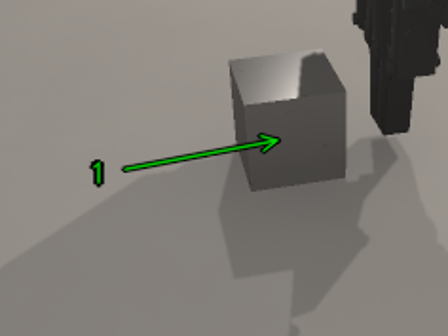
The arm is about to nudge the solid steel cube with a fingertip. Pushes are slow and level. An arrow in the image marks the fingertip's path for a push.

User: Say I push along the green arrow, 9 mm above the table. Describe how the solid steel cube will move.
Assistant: It slides along with almost no turn.
